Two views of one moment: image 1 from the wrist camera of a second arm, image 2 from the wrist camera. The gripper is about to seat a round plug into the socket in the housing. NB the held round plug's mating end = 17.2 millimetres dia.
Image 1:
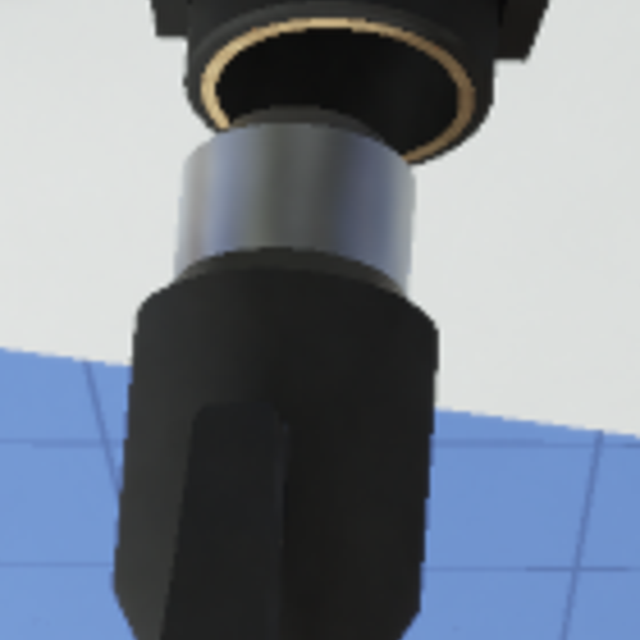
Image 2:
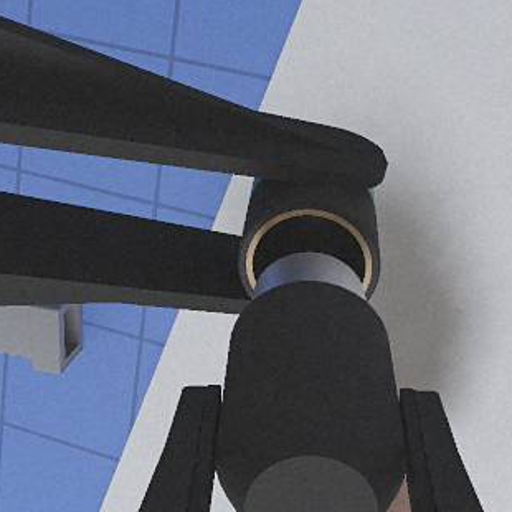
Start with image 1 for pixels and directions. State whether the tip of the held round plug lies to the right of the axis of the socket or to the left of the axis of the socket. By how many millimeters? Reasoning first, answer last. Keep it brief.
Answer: Tip at (301, 149), socket at (337, 98)
Gap along the axis ≈ 3.7 mm
Pushed straight in, it lands at (305, 101)
Its miss has a component of 31.4 px to the left
Scale that way ≈ 13.68 px/mm
Offset = 31.4 / 13.68 = 2.3 mm
Answer: Left, 2.3 mm
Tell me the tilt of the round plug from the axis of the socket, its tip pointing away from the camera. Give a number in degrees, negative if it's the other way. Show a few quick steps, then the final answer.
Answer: If it were straight, the round plug would be seen about 61° from end-on
It's seen about 63° from end-on
Its tail end leans 63 - 61 = 2° further from the camera, so its tip points nearer to the camera
Answer: -2
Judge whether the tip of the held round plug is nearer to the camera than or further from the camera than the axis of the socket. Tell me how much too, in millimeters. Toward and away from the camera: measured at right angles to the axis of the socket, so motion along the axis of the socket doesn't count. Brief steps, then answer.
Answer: Image 1: tip at (301, 149), socket at (337, 98)
Image 2: tip at (308, 293), socket at (308, 266)
Let g be the gap along the axis, d the offset away from image 1's camera, and s the offset to the right in image 1
s ≈ -2.3 mm
In image 1 it looks 3.5 mm out along the axis: 0.86 g + 0.5 d = 3.5
In image 2 it looks 0.2 mm across the axis (right is positive): 0.98 d + 0.18 s = 0.2
Solving: g = 3.7 mm, d = 0.6 mm
Answer: Further, 0.6 mm
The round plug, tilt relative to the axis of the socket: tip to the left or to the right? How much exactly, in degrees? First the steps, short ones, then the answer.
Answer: Tip at (301, 149)
10 mm back along its center line: (290, 281)
If it were straight, that would be at (289, 279)
The difference has a component of 1.2 px to the right
At about 13.77 px/mm, that's 1.2 / 13.77 = 0.1 mm
Its tail end leans asin(0.1 / 10) = 1° that way, so its tip points to the left
Answer: Left, 1°
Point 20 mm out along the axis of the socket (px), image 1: (314, 360)
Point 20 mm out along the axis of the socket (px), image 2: (304, 347)
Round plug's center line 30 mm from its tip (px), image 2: (310, 437)
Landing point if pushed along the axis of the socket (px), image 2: (309, 279)
